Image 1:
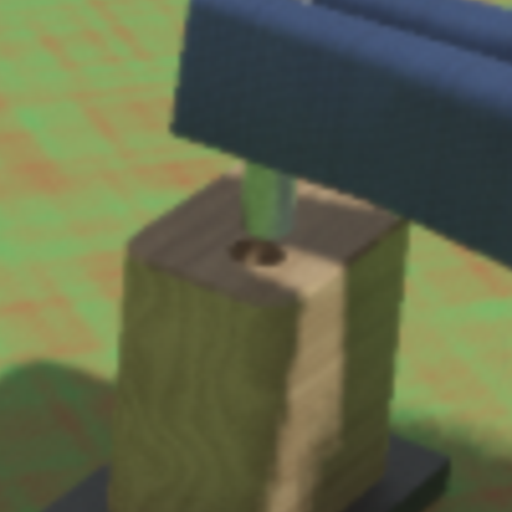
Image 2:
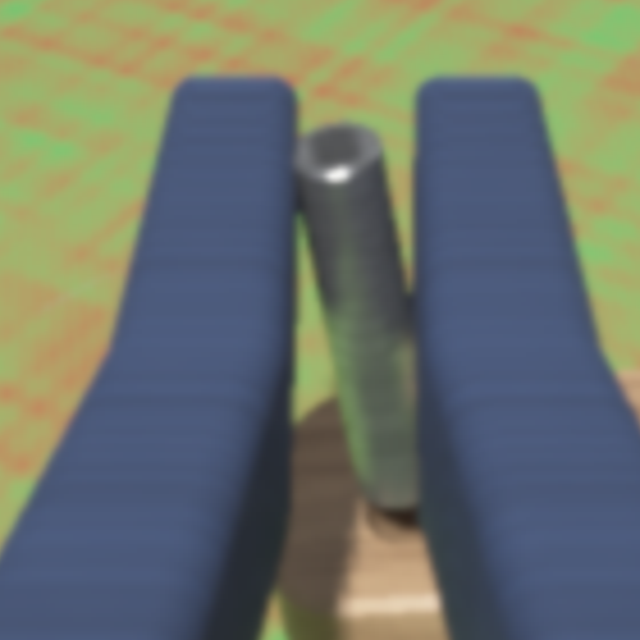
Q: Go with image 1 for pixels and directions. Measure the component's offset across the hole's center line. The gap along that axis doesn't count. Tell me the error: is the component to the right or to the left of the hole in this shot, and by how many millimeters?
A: To the right, 0.8 millimeters
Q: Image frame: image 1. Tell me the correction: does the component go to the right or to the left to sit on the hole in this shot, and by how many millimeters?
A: To the left, 0.8 millimeters
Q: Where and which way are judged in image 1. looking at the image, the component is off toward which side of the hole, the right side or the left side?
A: the right side
